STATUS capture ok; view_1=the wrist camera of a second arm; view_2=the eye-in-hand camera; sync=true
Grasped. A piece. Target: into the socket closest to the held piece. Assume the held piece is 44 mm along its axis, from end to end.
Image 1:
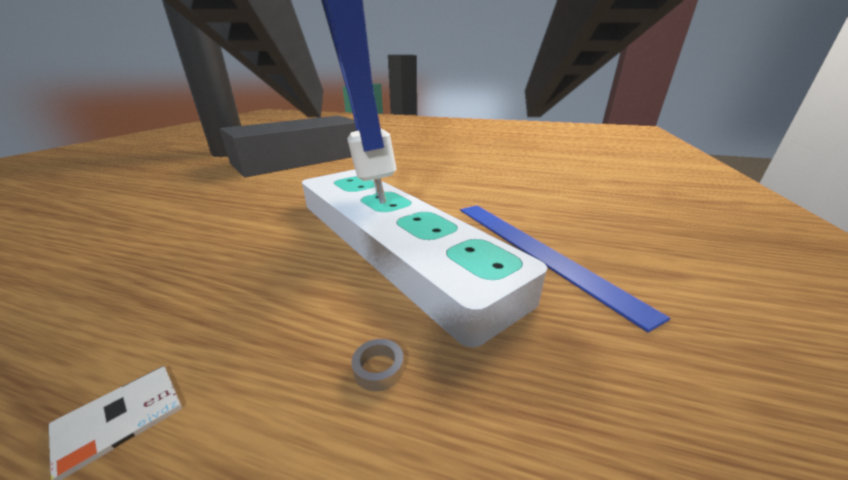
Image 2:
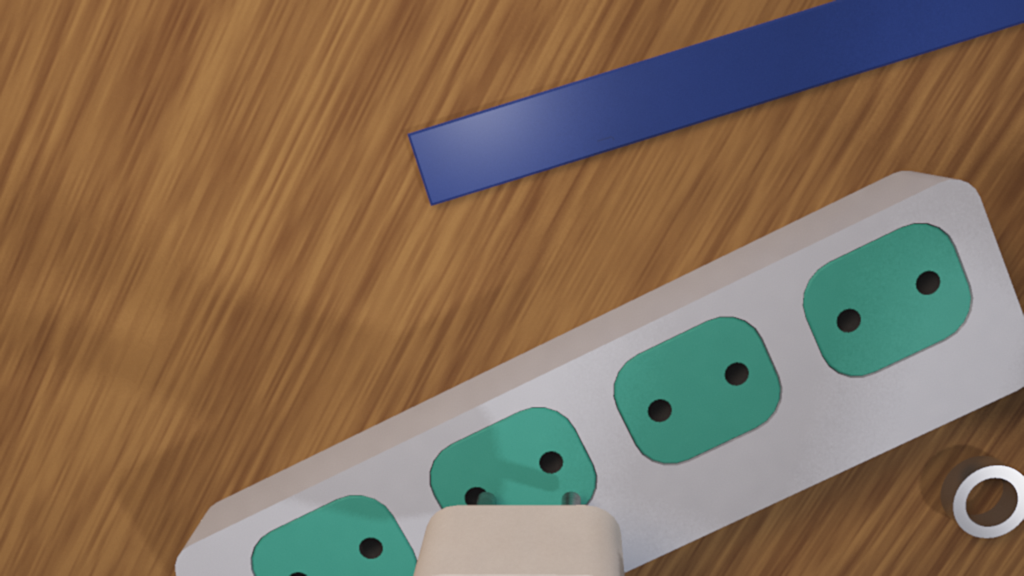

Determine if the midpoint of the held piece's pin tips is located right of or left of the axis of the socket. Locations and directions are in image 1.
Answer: Left

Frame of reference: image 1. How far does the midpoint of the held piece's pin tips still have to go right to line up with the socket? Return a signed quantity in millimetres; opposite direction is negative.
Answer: 2.9

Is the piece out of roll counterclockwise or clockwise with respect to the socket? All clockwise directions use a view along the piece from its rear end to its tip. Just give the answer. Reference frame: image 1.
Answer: Clockwise

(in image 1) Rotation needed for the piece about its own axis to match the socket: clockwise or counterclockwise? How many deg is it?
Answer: Counterclockwise, 24°

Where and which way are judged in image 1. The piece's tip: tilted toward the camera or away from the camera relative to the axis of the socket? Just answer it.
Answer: Toward

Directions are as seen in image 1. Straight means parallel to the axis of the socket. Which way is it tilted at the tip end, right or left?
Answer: right

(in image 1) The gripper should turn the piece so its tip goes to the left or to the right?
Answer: So the tip goes to the left.

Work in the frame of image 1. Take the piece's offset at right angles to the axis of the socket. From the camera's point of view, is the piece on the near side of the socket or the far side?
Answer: The near side.

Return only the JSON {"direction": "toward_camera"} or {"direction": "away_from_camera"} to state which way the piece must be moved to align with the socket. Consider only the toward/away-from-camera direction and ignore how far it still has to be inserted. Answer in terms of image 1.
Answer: {"direction": "away_from_camera"}
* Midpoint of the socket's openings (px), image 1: [385, 201]
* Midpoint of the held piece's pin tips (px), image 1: [381, 199]
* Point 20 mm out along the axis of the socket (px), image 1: [384, 173]
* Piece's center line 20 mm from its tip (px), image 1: [375, 170]
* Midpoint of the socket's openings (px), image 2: [513, 480]
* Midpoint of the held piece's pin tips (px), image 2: [529, 498]
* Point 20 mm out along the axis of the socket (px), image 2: [517, 522]
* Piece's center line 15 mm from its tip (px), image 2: [525, 540]
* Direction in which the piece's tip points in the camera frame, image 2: [0.07, -0.35, 0.93]
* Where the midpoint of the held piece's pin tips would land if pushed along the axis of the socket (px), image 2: [528, 492]
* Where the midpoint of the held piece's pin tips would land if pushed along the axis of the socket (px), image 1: [381, 203]

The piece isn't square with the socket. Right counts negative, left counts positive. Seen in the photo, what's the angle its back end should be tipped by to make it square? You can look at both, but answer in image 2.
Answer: -7°
